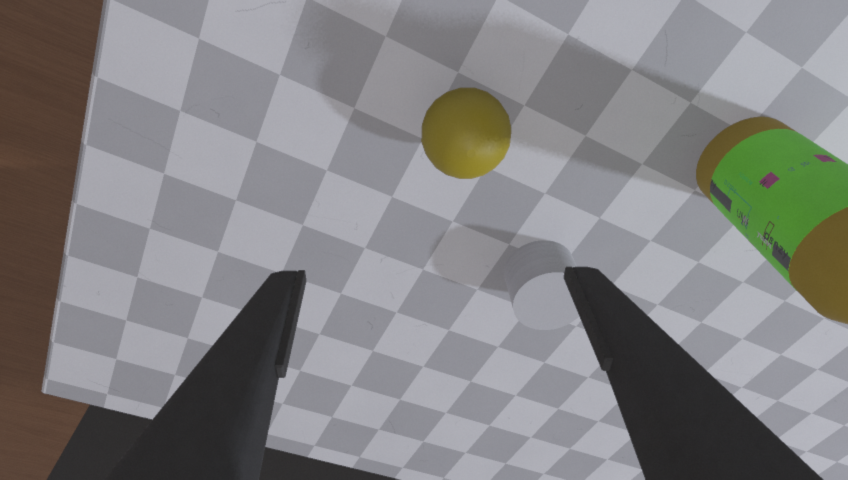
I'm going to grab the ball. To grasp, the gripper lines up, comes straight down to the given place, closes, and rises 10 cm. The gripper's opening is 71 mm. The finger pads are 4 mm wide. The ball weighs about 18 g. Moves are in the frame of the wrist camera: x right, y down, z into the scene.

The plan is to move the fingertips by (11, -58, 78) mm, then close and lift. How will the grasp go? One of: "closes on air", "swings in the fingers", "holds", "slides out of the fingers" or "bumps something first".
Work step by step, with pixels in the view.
Open fingertips: (373, 124) and (541, 124)
Their height above the table: 22 mm
Way in: clear.
The fingers overlap it by 16 mm from their tips.
Width at the pads: 37 mm
Once gripped, the pads press on it about 20° from head-on.
Weight: about 18 g
Center of mass: (465, 133), 5 mm horizontally from the middle of where it's gripped
The pads can hold that.
Answer: holds

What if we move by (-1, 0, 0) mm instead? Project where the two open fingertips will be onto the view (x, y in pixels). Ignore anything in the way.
(302, 274) and (559, 271)

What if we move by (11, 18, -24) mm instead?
(331, 360) and (638, 354)
